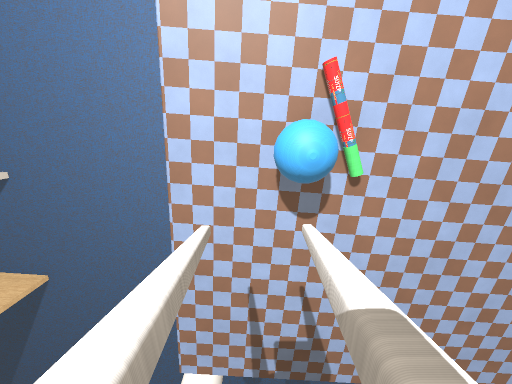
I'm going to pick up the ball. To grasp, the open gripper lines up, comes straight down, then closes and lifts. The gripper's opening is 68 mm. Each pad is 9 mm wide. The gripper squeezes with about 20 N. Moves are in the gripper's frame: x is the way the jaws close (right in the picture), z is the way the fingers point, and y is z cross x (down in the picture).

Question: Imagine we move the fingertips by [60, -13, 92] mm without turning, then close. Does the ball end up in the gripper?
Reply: No.
